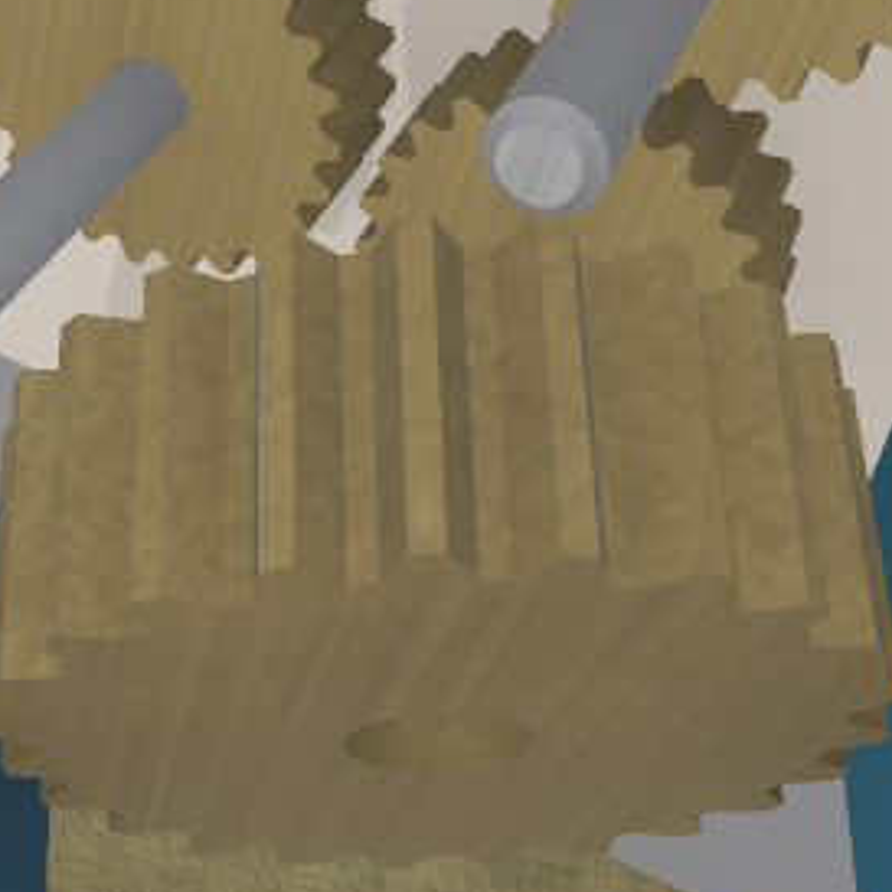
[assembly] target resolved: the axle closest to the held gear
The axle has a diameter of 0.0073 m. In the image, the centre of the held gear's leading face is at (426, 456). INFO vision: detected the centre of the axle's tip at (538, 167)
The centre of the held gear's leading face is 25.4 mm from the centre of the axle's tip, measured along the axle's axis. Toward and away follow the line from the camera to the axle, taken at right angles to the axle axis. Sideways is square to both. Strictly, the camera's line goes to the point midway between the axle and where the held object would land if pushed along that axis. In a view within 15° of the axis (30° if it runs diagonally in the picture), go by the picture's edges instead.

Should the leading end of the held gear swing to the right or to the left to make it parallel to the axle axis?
Right
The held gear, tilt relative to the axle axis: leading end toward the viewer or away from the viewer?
Toward
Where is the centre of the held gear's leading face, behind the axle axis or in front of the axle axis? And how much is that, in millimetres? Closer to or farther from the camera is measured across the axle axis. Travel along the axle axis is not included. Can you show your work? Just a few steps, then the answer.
Leading end at (426, 456), axle at (538, 167)
Gap along the axis ≈ 25.4 mm
Pushed straight on, it lands at (591, 177)
Its miss has a component of 19.0 px toward the viewer
Scale that way ≈ 15.72 px/mm
Offset = 19.0 / 15.72 = 1.2 mm
So: 1.2 mm in front
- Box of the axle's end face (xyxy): [495, 126, 582, 207]
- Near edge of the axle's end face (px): (558, 133)
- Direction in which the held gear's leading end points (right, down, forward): [-0.02, -0.88, 0.47]
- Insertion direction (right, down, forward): [0.37, -0.58, 0.72]
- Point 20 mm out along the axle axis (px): (407, 373)
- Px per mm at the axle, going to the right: 18.5
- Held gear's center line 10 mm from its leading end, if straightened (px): (340, 604)
